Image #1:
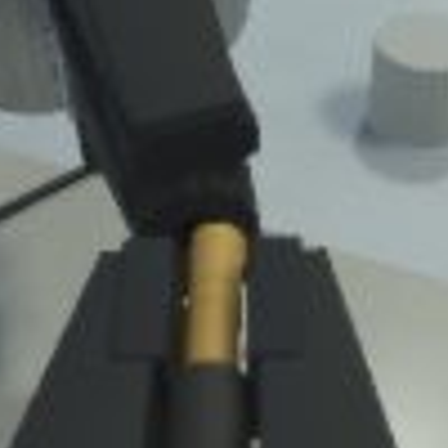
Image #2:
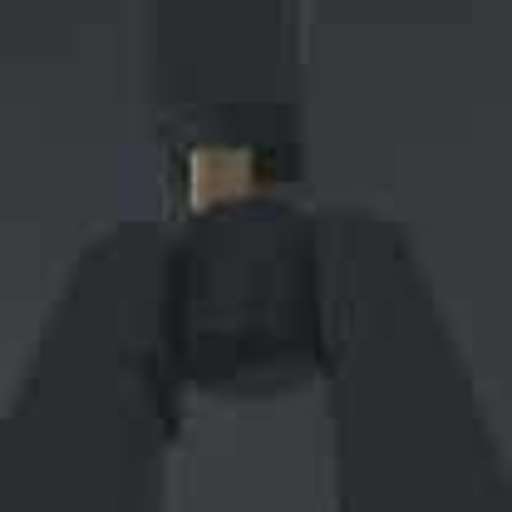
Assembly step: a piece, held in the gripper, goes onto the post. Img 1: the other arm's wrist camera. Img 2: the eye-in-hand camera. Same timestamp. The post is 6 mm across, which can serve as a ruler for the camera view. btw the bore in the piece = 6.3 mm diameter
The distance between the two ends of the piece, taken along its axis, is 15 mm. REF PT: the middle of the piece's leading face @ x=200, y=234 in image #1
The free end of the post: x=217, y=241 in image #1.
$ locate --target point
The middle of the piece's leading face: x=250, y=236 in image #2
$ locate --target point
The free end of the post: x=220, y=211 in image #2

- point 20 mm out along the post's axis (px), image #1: x=224, y=128
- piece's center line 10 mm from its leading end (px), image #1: x=192, y=178
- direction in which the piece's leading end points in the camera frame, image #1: [0.16, 0.67, -0.72]
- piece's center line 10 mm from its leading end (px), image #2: x=248, y=319
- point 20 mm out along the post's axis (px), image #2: x=220, y=387
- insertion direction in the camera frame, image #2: [-0.03, -0.85, 0.52]
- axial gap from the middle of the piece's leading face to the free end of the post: 4.4 mm
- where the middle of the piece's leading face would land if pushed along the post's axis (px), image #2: x=249, y=199
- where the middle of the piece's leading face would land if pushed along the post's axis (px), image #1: x=198, y=261

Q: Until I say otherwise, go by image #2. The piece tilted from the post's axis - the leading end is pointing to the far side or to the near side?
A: far side

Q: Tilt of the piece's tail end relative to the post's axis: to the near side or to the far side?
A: near side

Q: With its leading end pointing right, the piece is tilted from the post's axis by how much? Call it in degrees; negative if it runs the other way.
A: 2

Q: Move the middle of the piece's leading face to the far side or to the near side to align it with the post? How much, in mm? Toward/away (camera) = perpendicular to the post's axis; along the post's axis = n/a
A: 2.9 mm to the far side

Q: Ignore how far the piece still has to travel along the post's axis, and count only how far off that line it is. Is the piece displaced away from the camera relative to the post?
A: No

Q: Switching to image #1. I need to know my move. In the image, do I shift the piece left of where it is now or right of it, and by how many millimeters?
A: Right of it, 2.1 mm
